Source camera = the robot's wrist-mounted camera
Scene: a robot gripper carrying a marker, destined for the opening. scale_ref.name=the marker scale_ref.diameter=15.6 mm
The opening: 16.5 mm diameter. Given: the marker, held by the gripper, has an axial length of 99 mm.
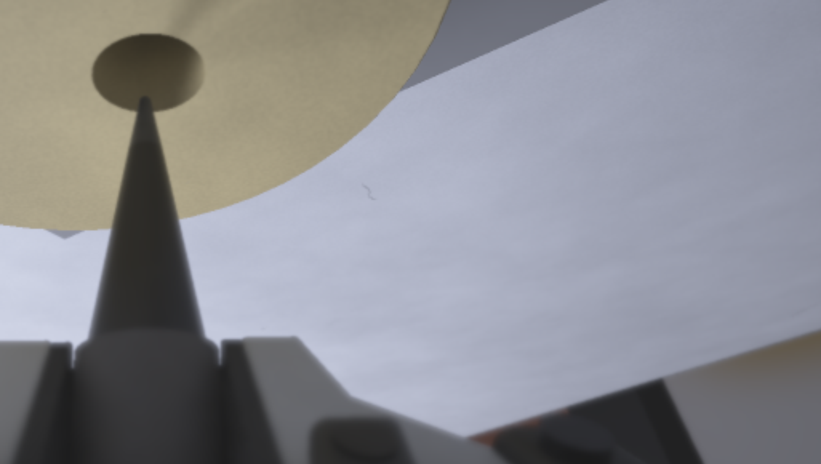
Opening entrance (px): x=148, y=75
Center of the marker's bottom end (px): x=145, y=99
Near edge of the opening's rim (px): x=147, y=33
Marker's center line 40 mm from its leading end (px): x=147, y=389
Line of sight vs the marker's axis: 49°
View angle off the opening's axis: 47°
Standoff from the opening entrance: 4.8 mm
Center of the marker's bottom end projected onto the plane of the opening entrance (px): x=144, y=74
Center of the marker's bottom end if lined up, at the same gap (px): x=150, y=101
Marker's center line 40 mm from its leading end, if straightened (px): x=157, y=389
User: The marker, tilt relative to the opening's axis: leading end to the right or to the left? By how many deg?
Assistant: Right, 2°
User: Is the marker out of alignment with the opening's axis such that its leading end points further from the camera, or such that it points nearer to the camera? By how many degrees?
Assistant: 0°
